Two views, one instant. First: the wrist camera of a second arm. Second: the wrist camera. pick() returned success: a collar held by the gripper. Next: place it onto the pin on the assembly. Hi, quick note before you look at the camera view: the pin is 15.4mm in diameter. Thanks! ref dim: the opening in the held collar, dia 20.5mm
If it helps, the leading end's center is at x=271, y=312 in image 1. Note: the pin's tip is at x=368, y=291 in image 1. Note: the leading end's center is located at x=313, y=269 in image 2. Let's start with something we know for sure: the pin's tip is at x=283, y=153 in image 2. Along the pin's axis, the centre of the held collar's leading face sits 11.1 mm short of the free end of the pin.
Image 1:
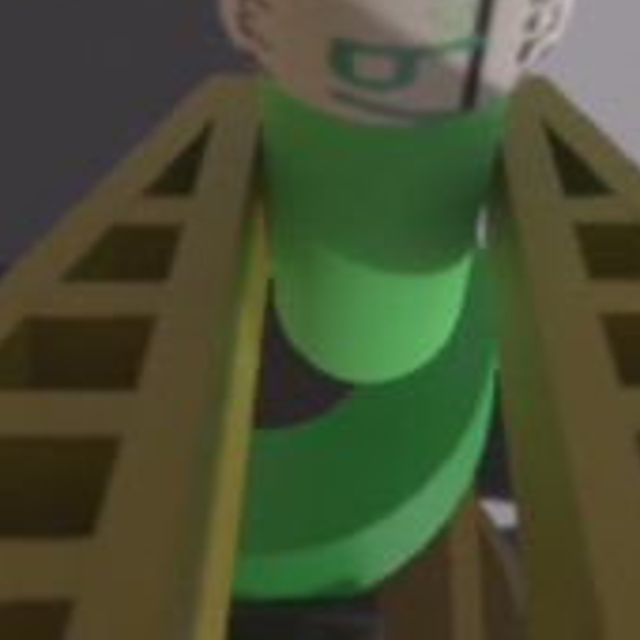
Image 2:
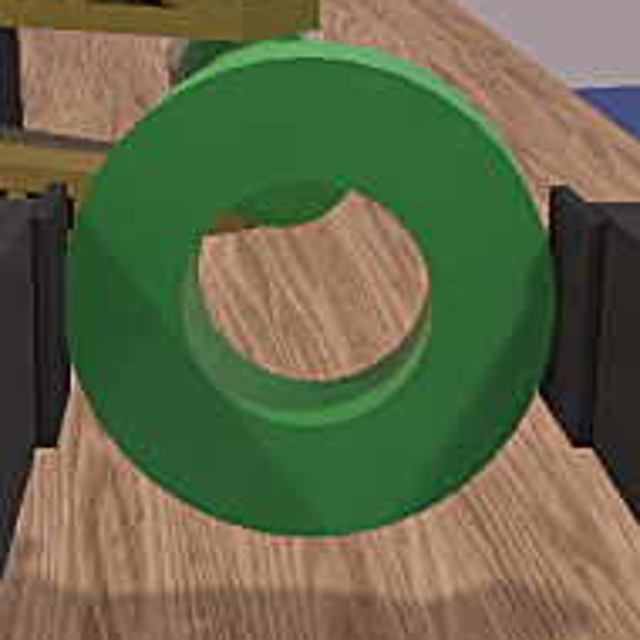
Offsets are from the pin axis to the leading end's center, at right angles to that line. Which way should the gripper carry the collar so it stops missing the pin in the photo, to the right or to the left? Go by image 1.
It should carry it to the right.
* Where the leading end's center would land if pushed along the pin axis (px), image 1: x=268, y=269
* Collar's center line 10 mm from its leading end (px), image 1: x=278, y=360
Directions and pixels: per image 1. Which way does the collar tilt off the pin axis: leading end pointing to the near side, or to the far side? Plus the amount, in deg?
8° to the far side
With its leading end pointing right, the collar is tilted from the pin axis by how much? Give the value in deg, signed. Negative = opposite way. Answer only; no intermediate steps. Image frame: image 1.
-2
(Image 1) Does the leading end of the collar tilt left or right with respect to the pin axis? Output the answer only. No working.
Left
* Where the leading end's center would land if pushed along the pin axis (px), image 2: x=302, y=239
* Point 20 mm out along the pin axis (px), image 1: x=362, y=362
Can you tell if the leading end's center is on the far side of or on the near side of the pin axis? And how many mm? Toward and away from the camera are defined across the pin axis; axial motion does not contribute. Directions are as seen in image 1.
2.0 mm to the far side
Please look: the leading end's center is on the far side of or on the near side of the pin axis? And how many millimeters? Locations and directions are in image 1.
2.0 mm to the far side
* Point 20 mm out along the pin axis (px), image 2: x=302, y=200
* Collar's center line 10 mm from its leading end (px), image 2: x=308, y=295
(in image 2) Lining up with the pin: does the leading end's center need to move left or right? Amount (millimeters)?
1.8 mm left
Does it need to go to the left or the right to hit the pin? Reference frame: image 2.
left
